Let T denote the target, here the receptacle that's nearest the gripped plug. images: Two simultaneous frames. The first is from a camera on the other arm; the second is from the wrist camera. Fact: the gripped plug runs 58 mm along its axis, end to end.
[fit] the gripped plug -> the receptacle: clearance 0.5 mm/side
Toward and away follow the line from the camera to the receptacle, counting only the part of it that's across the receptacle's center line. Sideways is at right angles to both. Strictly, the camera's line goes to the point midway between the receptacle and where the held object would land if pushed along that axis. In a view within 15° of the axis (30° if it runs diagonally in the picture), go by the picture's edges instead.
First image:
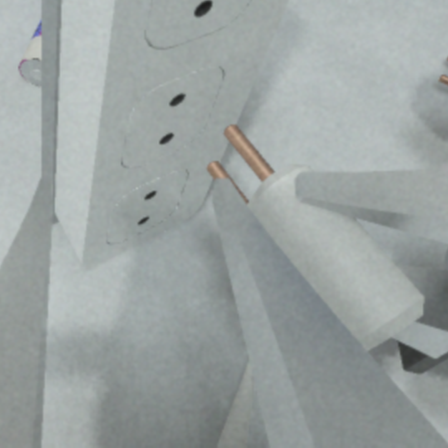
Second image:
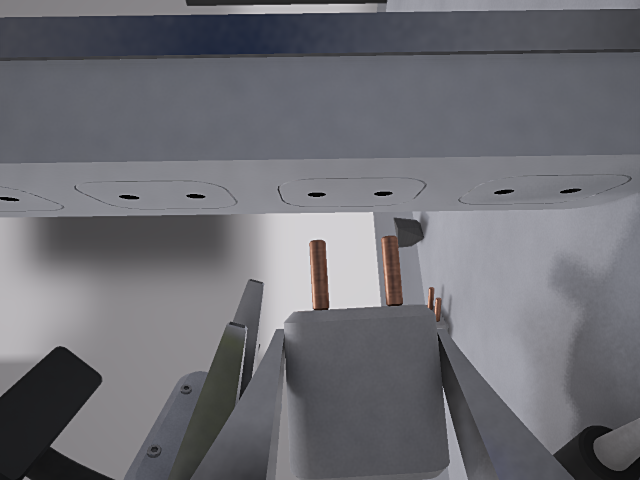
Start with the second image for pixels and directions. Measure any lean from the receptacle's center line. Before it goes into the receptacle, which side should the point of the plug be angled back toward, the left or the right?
It should be angled back toward the right.

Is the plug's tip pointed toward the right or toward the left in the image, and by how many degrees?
Toward the left, 2°

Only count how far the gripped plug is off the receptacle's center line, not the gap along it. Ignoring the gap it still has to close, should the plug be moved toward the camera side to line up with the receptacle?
No

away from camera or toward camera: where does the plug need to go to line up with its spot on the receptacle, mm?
away from camera, 7.1 mm

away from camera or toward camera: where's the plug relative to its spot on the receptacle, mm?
toward camera, 7.1 mm
